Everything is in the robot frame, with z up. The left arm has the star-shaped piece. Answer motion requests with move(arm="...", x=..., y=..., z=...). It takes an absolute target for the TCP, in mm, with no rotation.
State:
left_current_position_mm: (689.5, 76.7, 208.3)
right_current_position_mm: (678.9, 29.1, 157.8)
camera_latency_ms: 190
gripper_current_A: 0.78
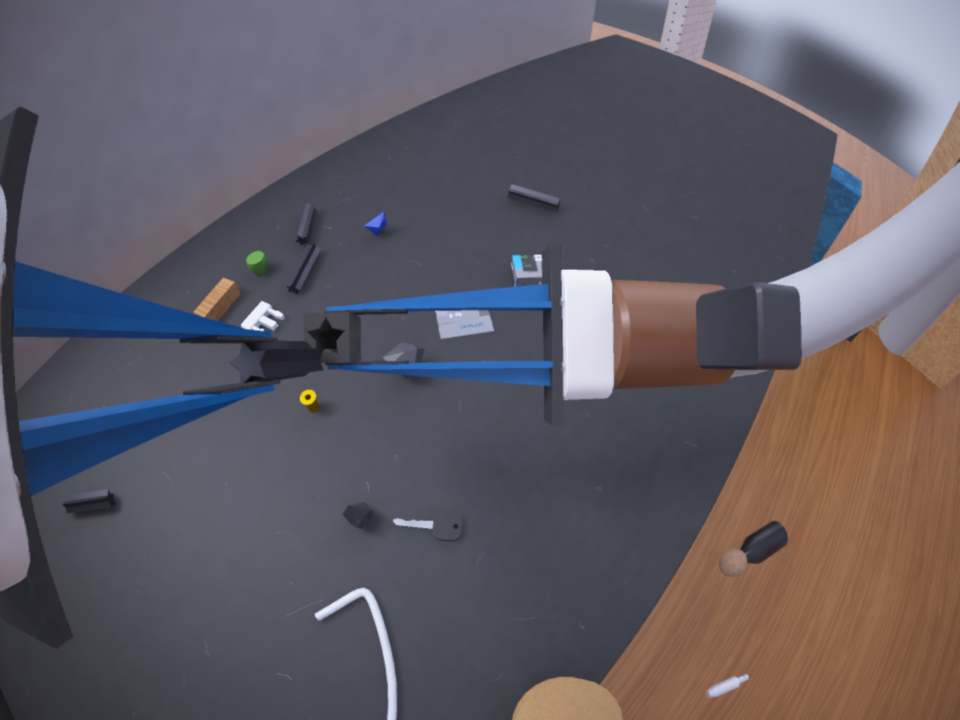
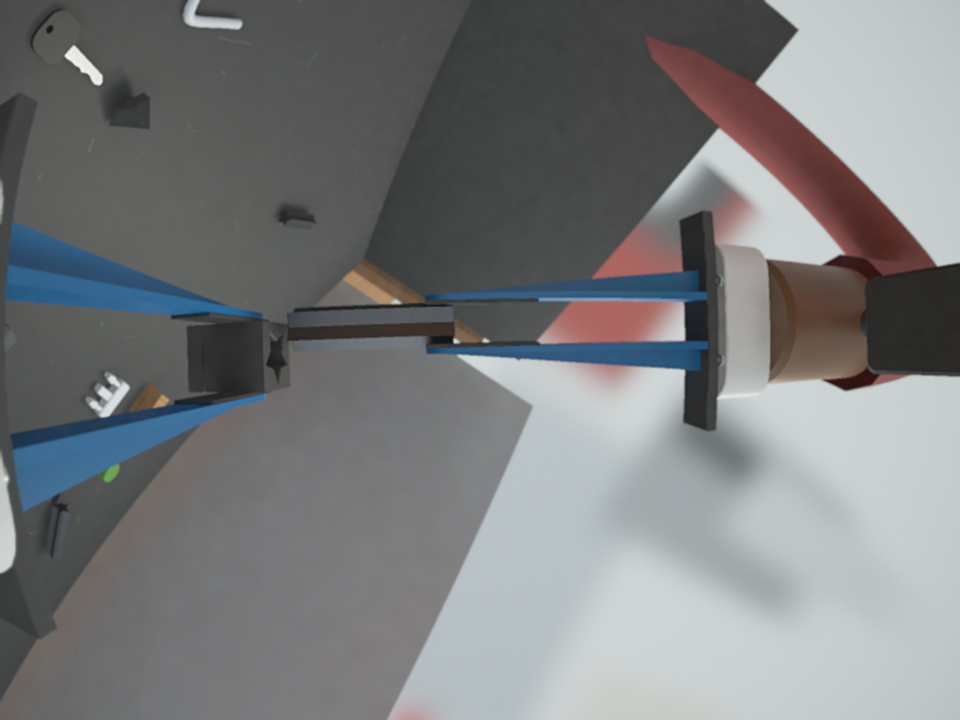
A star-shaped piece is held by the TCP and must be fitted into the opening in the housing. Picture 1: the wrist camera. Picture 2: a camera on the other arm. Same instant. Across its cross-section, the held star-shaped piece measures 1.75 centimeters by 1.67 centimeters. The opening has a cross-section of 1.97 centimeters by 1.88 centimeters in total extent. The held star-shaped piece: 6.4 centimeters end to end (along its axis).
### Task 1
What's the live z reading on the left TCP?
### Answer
208.3
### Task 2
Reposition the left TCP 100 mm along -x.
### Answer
move(arm="left", x=589.5, y=76.7, z=208.3)
